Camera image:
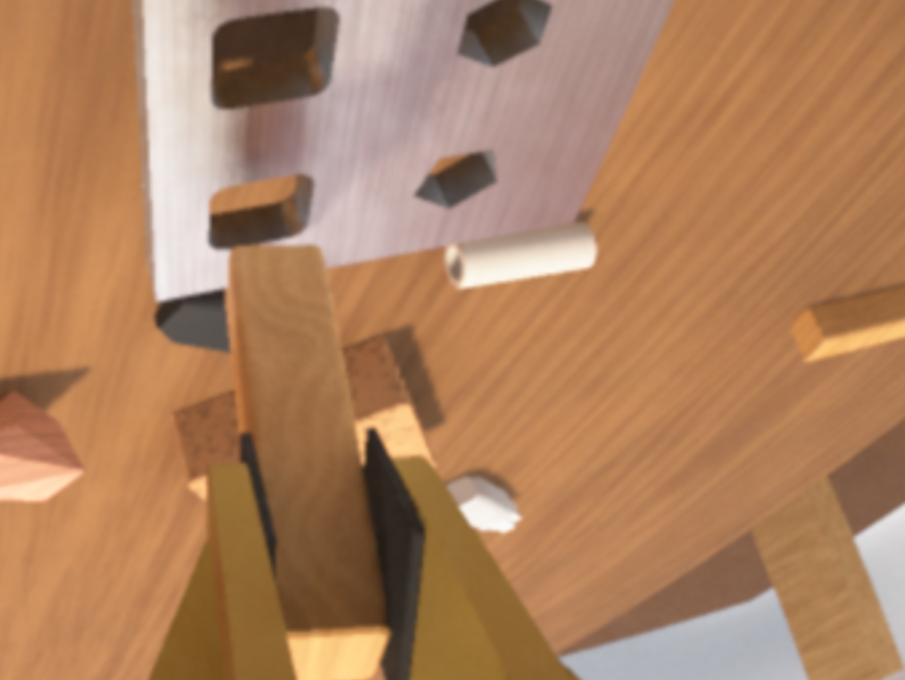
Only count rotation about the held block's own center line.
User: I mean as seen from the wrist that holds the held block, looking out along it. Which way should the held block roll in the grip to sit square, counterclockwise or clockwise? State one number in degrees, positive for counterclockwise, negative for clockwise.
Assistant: 0

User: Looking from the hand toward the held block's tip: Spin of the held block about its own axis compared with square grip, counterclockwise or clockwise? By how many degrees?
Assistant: 0°

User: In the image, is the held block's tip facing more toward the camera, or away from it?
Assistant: Away
